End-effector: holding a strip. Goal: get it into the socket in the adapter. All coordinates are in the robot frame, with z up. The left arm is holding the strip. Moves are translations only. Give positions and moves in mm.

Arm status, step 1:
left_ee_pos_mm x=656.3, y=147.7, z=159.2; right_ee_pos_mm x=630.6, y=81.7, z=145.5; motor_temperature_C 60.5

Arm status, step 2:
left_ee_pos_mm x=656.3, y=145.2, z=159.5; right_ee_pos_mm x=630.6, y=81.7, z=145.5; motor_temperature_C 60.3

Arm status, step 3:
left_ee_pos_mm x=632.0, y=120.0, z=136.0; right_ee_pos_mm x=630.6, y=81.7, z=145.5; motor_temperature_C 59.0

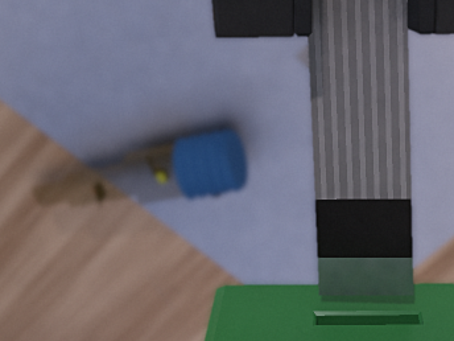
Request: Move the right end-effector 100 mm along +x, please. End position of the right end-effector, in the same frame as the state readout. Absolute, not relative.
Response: x=730.6, y=81.7, z=145.5

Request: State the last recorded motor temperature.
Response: 59.0 C

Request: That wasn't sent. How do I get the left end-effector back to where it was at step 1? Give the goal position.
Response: x=656.3, y=147.7, z=159.2
